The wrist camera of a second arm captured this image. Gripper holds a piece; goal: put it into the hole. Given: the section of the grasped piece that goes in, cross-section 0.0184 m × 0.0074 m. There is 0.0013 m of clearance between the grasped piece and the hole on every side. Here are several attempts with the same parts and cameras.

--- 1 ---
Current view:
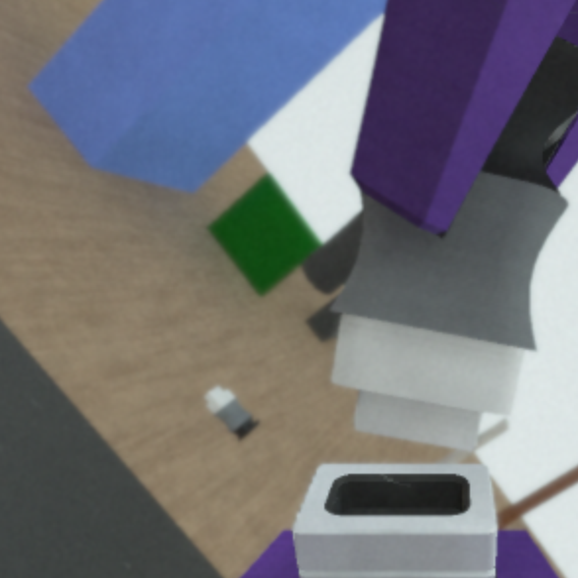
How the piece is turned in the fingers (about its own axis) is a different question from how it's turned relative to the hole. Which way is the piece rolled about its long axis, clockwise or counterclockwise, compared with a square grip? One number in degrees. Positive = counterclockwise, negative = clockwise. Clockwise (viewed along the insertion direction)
+25
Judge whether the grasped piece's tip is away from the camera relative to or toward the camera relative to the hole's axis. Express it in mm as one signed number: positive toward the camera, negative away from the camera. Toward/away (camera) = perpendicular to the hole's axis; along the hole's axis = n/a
+0.4
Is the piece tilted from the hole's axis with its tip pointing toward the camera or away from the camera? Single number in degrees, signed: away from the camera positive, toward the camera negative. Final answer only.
-16
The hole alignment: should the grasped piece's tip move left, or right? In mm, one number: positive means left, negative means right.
+2.7
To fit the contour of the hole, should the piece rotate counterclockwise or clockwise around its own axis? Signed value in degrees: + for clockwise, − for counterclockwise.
+1
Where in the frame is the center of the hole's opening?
(399, 493)

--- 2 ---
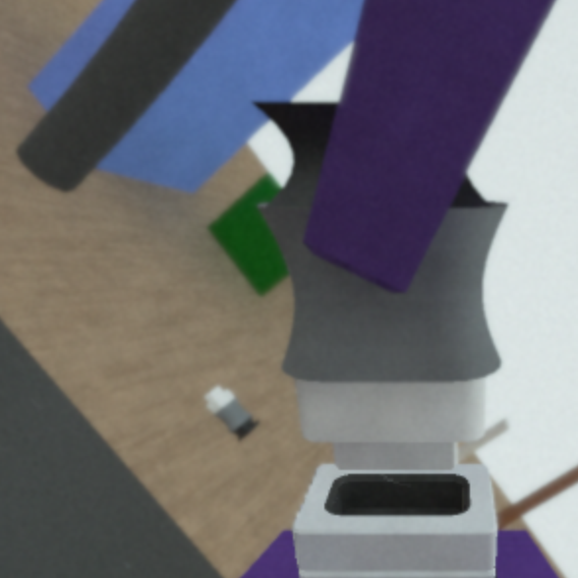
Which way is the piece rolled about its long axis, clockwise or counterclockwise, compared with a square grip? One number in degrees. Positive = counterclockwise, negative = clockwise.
0
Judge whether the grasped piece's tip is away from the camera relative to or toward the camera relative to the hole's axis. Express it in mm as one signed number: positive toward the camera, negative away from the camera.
0.0
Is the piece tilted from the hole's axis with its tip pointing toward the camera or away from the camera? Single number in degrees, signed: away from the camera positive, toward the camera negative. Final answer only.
0
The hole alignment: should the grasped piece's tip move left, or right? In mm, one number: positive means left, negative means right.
0.0
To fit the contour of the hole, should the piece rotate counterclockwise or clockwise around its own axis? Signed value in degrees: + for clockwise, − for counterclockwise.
0
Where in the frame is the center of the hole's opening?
(399, 493)

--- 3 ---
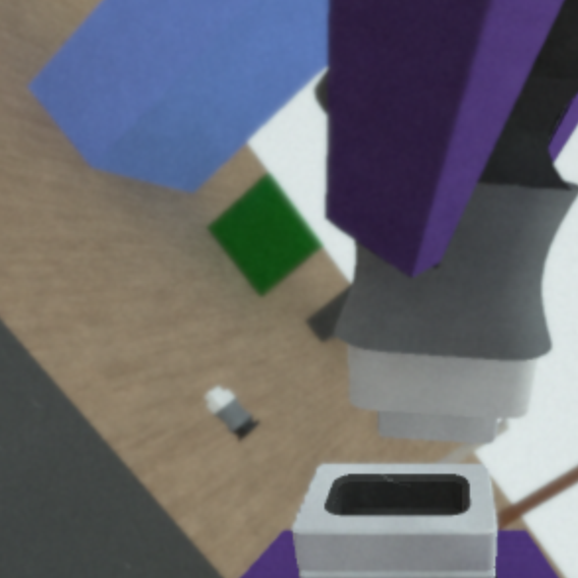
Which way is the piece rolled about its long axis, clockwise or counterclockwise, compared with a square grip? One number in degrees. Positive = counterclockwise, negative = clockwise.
+26
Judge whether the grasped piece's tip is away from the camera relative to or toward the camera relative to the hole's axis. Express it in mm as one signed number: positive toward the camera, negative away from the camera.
-2.9
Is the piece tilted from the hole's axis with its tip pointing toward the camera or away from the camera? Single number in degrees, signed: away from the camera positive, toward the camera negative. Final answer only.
+5
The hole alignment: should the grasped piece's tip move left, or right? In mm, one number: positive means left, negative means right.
+6.3
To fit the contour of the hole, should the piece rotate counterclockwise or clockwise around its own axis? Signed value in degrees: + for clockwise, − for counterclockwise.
0
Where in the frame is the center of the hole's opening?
(399, 493)

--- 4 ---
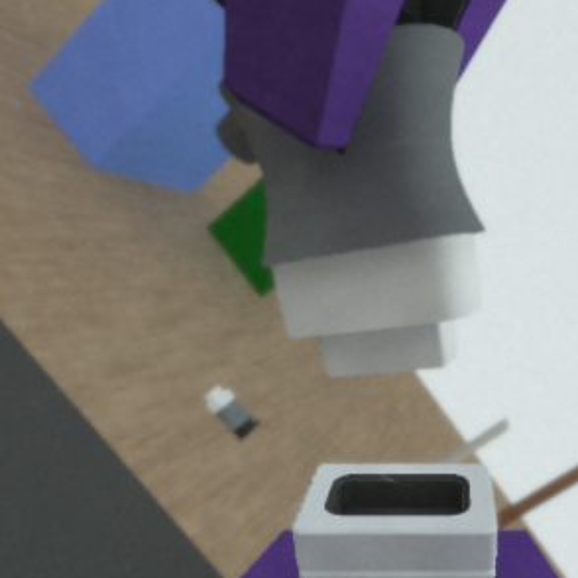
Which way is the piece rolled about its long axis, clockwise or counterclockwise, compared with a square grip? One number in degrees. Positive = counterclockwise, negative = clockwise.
0
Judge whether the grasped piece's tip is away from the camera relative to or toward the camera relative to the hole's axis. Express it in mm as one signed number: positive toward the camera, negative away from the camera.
+0.3
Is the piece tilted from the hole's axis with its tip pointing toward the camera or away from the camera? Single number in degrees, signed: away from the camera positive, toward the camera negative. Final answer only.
-9
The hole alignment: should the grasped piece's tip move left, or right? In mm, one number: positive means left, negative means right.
+0.1
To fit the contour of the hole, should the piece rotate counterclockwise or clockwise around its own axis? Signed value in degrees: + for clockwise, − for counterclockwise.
-17
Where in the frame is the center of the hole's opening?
(399, 493)

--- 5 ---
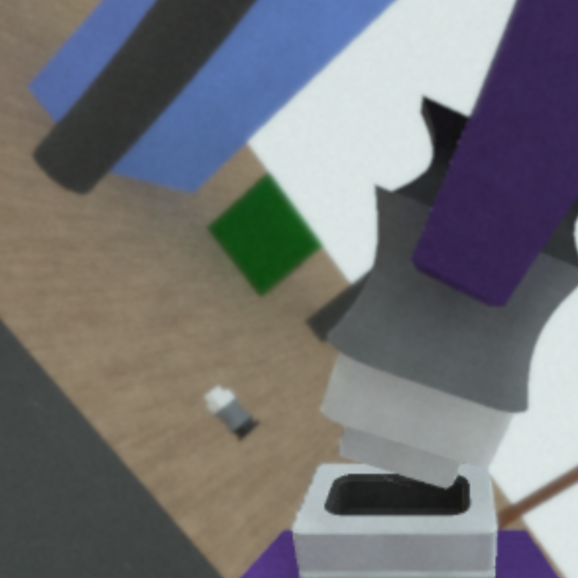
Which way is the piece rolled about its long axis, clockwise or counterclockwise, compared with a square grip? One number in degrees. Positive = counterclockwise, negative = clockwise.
+3
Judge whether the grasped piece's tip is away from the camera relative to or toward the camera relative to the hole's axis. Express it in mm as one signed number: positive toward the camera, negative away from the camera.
-0.2
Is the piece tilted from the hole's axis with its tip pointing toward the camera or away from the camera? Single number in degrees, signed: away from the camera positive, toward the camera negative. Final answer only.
-2
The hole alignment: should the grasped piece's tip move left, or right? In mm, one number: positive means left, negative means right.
-0.4
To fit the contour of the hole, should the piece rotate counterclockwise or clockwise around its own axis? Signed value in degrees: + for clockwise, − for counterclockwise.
+3
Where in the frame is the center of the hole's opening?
(399, 493)

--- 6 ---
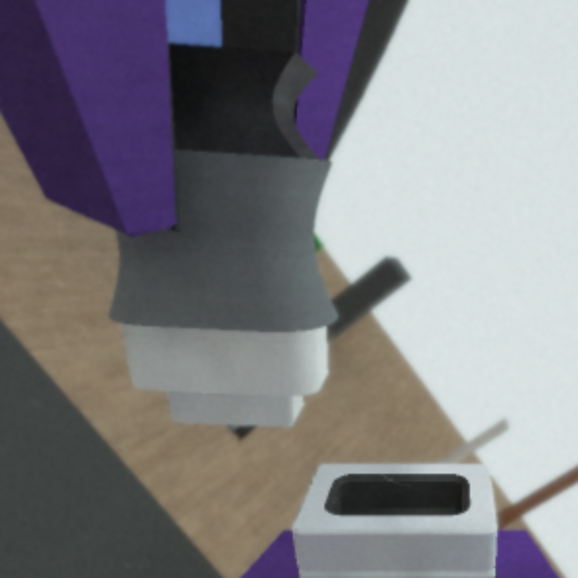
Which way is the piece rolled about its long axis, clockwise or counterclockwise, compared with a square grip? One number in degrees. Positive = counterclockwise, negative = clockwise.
+24
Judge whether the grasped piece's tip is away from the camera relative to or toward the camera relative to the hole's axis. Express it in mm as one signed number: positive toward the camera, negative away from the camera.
-9.9
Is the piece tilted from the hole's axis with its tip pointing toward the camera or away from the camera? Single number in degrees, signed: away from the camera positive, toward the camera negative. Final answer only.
0
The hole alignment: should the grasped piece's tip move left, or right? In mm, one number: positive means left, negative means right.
-22.9
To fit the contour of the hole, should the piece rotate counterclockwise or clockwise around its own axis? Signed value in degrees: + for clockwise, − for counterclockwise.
+2
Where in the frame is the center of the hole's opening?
(399, 493)

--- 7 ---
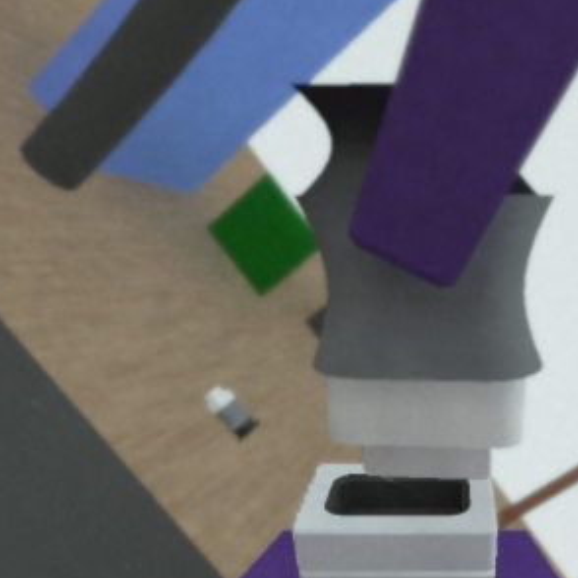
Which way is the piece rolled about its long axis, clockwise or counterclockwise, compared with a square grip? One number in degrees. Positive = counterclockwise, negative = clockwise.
-4
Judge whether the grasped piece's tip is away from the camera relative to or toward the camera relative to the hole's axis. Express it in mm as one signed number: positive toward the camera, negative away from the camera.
+4.7
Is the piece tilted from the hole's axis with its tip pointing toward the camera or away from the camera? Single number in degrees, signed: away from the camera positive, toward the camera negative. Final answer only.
-3
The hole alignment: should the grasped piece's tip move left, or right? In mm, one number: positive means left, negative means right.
+4.7
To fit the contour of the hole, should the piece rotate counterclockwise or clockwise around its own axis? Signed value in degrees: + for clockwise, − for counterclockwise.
-4
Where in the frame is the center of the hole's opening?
(399, 493)
